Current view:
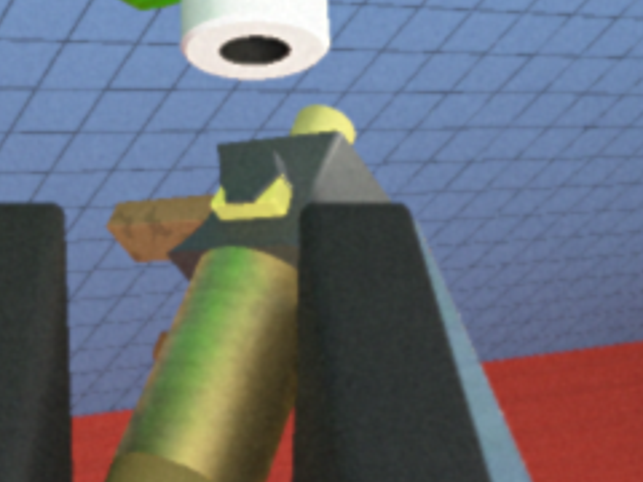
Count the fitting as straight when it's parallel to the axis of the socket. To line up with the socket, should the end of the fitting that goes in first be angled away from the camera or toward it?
toward

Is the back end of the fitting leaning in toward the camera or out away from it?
toward

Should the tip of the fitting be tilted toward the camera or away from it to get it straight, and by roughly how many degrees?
Toward the camera, 17°

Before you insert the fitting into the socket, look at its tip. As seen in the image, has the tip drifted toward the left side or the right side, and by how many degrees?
The right side, 21 degrees

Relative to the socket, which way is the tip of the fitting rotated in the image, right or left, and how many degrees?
Right, 21 degrees

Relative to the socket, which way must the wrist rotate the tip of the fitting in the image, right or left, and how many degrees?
Left, 21 degrees

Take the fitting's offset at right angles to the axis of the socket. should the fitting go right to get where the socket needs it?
no

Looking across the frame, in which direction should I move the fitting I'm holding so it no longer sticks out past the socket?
To the left.

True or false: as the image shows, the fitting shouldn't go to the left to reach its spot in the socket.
False
